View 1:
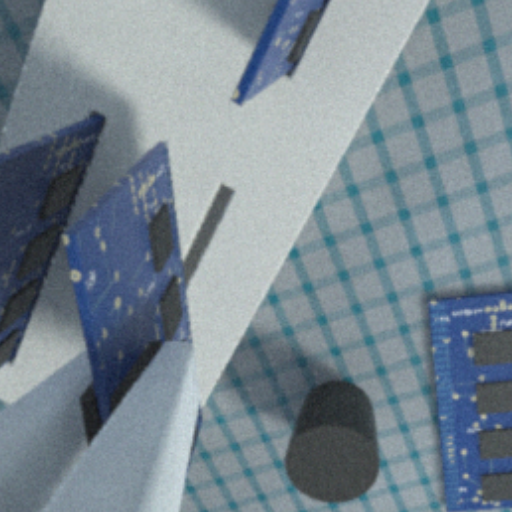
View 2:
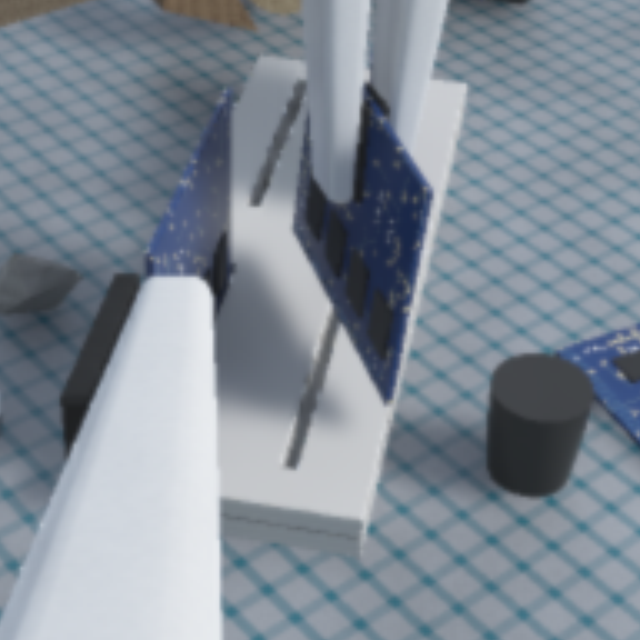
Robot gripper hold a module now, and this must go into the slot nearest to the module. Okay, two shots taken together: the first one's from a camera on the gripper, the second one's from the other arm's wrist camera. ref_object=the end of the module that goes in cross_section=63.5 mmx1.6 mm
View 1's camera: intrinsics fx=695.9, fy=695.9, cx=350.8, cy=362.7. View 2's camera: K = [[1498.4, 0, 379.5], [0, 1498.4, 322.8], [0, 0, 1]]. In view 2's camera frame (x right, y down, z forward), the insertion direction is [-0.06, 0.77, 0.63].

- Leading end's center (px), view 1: (183, 295)
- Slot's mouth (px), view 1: (166, 310)
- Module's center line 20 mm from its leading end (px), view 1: (163, 338)
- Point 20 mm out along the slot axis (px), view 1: (138, 349)
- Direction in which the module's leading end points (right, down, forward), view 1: [-0.03, -0.48, 0.87]
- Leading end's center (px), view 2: (338, 312)
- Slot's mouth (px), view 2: (318, 366)
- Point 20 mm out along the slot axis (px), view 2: (322, 296)
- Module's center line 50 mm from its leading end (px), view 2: (368, 123)
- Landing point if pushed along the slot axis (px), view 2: (336, 341)
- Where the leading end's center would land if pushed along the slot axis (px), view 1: (192, 280)
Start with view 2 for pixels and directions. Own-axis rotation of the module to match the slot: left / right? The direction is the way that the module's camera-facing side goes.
Left
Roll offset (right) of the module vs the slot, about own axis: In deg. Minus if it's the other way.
30
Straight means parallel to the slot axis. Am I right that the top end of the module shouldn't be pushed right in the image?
Yes
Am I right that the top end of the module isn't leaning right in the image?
No
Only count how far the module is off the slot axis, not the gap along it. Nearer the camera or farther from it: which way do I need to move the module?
Nearer the camera.
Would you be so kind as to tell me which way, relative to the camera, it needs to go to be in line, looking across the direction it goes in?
Toward the camera
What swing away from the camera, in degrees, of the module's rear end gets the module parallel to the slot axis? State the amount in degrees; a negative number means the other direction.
0
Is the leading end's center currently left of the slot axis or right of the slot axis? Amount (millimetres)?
Right, 3.8 mm
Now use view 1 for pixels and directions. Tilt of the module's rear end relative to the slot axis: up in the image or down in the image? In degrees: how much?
Down, 1°
